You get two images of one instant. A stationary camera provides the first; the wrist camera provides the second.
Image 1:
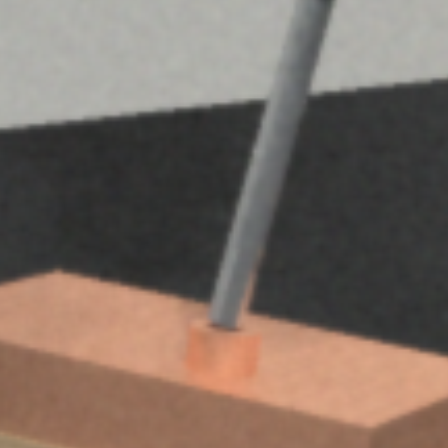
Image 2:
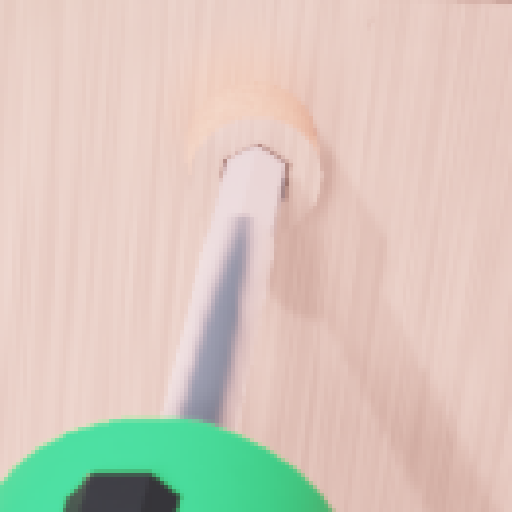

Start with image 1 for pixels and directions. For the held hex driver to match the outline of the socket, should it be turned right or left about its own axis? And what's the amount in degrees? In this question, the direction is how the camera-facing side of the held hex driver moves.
Left, 3.1°
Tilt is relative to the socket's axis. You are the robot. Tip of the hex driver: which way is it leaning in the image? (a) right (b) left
b
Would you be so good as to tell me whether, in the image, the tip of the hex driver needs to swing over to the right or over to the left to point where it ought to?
It needs to swing 8.6° over to the right.
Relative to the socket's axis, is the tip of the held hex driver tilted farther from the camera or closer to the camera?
Farther
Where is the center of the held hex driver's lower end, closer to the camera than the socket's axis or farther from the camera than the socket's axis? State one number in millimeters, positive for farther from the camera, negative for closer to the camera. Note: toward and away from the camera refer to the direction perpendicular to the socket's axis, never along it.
0
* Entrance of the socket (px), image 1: (225, 326)
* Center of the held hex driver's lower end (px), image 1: (224, 324)
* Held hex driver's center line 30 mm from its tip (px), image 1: (289, 92)
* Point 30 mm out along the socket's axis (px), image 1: (254, 87)
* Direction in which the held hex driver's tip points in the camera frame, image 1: [-0.26, 0.93, 0.24]
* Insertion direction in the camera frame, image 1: [-0.12, 0.97, 0.20]
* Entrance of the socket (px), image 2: (254, 179)
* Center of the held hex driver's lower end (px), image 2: (256, 174)
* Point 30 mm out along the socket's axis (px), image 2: (281, 407)
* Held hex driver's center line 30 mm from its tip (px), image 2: (203, 408)
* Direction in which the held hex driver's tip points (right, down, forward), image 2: [0.15, -0.63, 0.76]
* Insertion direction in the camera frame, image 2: [0.00, -0.62, 0.78]
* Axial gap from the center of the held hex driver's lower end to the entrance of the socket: 0 mm
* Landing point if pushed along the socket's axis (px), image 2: (255, 171)
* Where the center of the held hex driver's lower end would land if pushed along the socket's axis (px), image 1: (223, 327)
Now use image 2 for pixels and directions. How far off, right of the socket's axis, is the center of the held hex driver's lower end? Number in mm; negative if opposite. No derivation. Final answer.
0
